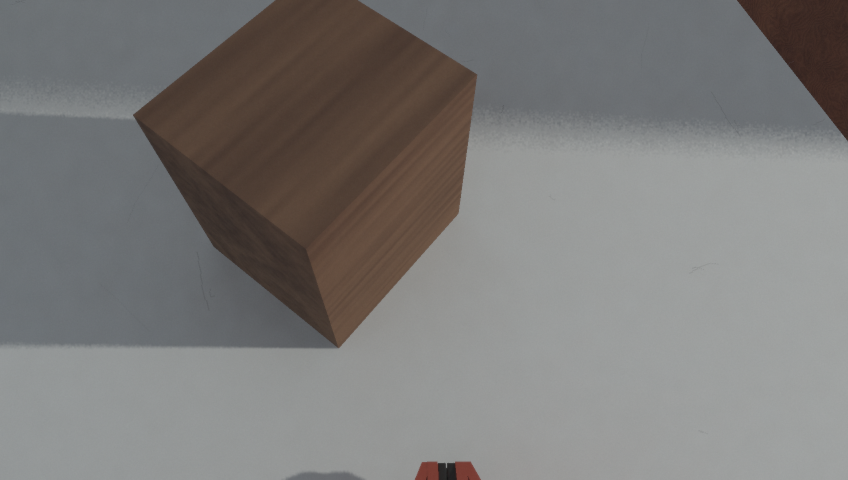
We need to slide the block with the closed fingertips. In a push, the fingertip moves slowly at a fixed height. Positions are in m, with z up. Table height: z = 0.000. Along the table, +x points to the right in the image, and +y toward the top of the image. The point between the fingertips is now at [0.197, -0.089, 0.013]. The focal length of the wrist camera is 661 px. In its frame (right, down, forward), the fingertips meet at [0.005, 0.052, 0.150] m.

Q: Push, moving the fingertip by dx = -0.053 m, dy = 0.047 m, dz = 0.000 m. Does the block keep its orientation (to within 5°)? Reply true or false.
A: true

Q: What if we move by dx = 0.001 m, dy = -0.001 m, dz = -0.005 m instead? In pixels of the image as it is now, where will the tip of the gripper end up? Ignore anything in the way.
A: [447, 477]
